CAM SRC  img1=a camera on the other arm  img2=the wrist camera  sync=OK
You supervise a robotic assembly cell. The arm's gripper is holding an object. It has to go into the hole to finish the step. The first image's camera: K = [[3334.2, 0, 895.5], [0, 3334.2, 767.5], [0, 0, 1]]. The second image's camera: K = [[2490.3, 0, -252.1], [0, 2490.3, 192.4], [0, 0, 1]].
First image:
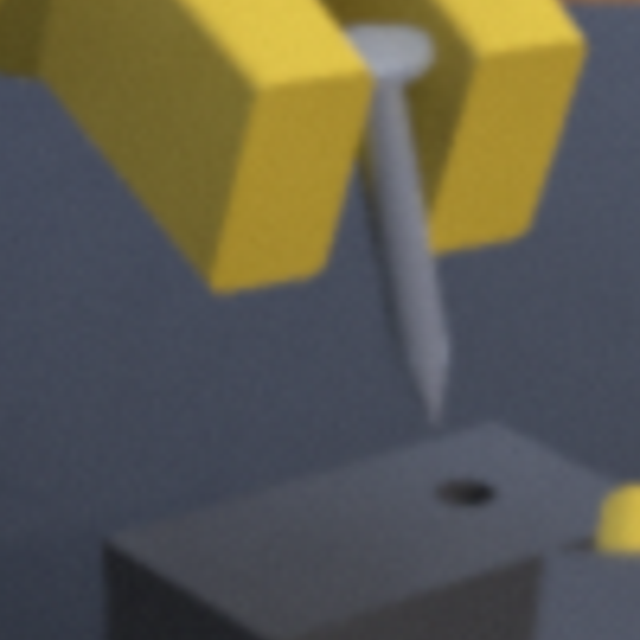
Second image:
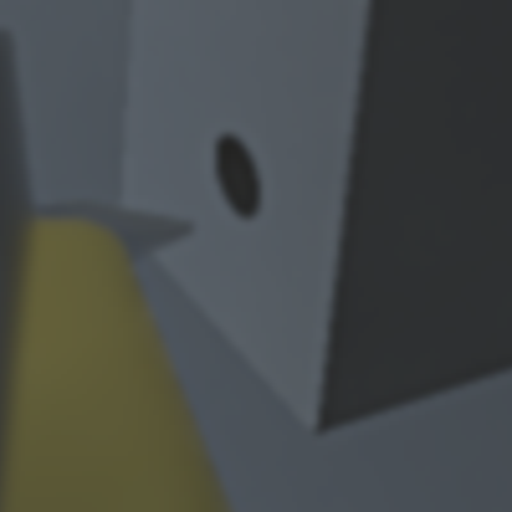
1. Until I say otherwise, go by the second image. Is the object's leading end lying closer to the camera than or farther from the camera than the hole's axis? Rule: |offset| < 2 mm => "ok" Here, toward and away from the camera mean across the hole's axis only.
Closer
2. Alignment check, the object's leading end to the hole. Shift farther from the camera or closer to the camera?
Farther
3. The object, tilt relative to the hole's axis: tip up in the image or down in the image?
Down
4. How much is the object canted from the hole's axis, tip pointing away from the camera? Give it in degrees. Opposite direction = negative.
9
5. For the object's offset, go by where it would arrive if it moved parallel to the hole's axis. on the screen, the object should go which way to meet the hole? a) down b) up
b
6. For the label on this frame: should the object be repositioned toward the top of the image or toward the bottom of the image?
Top
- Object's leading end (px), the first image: (434, 423)
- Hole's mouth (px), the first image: (465, 492)
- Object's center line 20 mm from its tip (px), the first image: (392, 195)
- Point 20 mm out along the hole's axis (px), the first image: (472, 254)
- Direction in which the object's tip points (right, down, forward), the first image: [0.07, 0.80, 0.59]
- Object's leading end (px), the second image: (191, 227)
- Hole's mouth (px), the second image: (237, 176)
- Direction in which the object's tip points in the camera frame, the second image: [0.90, -0.11, 0.42]
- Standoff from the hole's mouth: 4.8 mm
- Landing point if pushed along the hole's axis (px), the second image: (272, 202)
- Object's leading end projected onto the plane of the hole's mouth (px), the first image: (432, 479)
